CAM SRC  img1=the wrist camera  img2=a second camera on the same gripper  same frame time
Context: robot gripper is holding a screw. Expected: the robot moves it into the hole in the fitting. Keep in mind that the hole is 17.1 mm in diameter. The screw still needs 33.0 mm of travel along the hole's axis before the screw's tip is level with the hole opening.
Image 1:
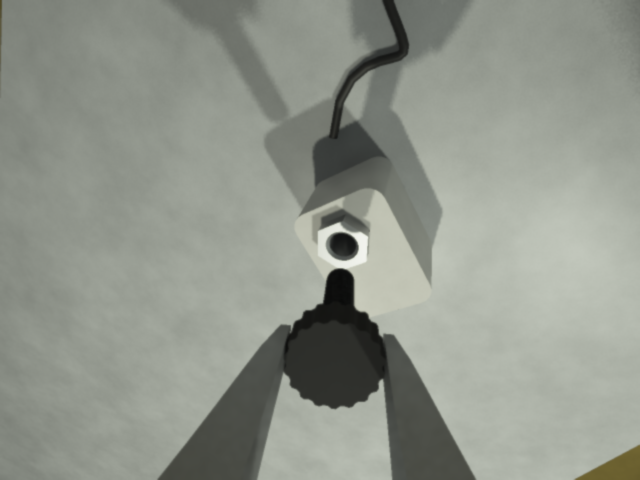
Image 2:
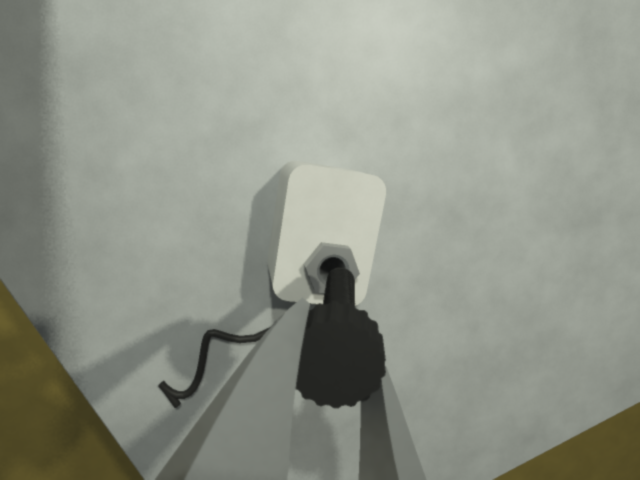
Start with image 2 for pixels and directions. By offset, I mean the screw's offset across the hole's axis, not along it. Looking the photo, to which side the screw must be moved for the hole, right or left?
Right

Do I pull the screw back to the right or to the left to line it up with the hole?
right

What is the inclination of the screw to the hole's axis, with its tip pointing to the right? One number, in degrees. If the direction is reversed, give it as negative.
15

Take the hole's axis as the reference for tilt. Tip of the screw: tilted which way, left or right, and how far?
15° to the right

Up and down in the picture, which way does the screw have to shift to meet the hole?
Down

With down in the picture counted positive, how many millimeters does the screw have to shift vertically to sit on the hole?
5 mm

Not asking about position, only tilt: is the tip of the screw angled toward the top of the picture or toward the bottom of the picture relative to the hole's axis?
Up
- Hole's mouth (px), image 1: (342, 246)
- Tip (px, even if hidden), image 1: (340, 280)
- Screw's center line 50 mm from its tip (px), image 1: (337, 324)
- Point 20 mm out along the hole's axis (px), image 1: (335, 263)
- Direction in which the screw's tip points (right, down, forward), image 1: [0.09, -0.31, 0.95]
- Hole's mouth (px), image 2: (333, 270)
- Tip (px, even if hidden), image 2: (340, 280)
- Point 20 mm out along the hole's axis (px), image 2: (340, 280)
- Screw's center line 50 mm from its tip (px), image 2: (337, 323)
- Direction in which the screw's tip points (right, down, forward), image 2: [0.09, -0.31, 0.95]
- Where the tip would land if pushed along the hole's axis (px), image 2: (328, 263)
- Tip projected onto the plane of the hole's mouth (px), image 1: (350, 250)
